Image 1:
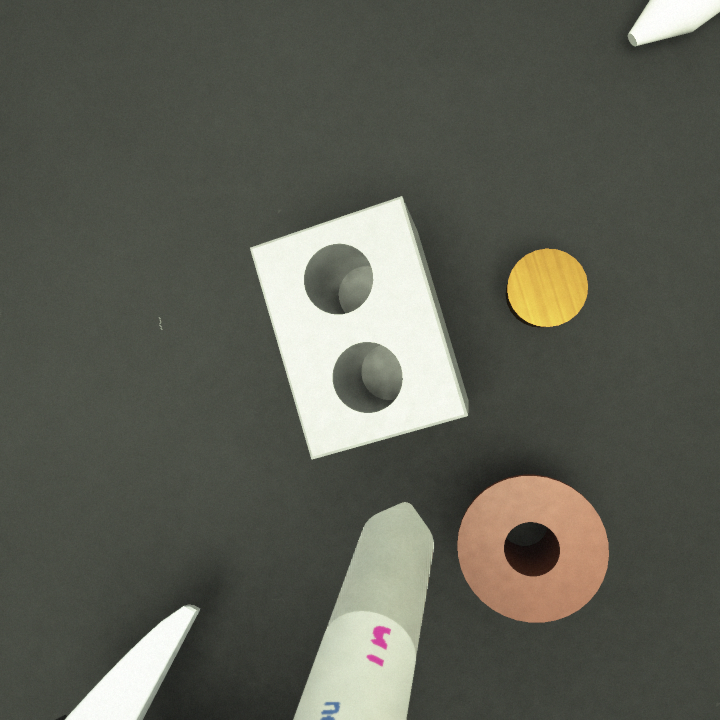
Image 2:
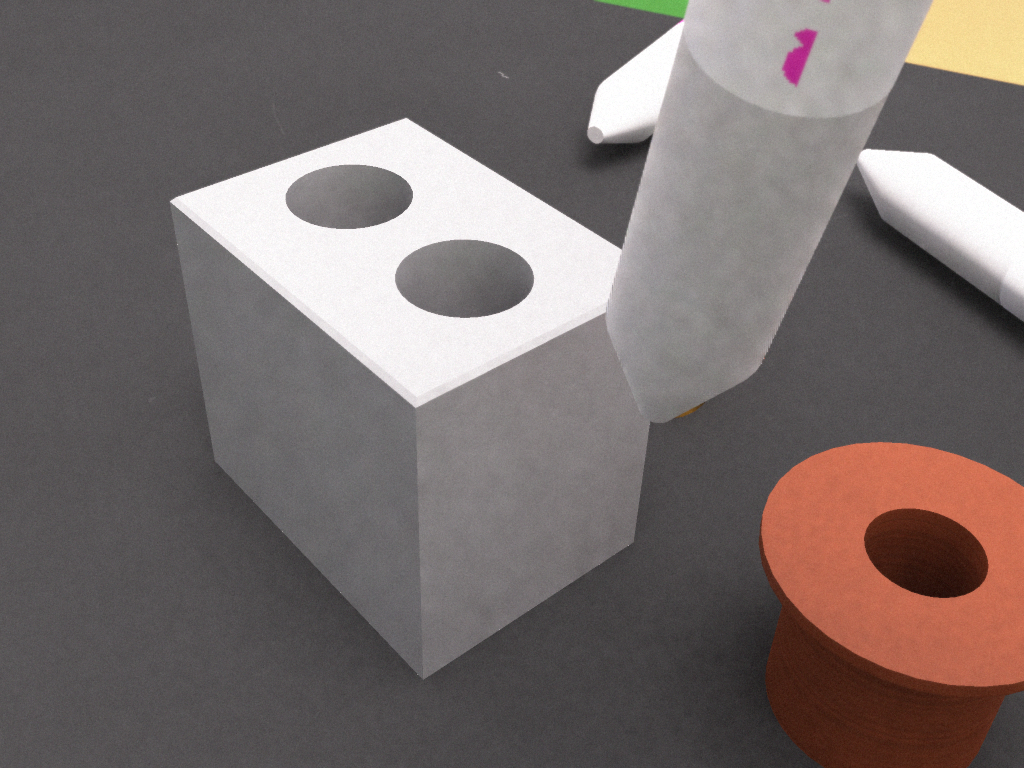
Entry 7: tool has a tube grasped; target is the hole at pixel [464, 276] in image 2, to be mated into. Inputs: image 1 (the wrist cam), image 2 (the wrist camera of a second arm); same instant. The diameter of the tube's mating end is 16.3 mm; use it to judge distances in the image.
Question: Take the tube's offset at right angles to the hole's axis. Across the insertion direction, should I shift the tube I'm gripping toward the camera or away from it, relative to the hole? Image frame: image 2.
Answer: I should shift it away from the camera.
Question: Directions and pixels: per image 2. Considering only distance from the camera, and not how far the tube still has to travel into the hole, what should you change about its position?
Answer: Move it farther from the camera
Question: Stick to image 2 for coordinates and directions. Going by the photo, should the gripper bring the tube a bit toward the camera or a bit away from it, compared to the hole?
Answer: A bit away from the camera, 24 mm.
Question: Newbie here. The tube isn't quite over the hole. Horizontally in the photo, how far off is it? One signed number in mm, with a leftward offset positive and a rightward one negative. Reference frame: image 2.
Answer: -23 mm
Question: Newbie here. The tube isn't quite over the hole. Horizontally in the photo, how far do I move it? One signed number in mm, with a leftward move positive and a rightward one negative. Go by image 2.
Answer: +23 mm
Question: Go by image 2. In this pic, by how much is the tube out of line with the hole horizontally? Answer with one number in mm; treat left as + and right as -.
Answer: -23 mm
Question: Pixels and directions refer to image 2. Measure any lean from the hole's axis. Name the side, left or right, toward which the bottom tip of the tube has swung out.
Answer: left
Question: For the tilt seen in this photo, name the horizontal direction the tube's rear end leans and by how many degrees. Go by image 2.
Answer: Right, 5°
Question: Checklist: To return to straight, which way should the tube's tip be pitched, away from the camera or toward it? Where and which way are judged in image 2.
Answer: The tip should be pitched 15° toward the camera.
